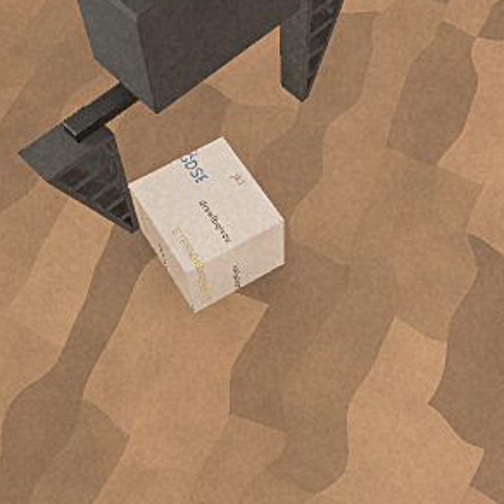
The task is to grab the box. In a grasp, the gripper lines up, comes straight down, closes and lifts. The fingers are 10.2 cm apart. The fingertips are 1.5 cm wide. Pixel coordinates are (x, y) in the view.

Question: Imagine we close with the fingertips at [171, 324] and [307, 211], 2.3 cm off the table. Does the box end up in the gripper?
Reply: Yes
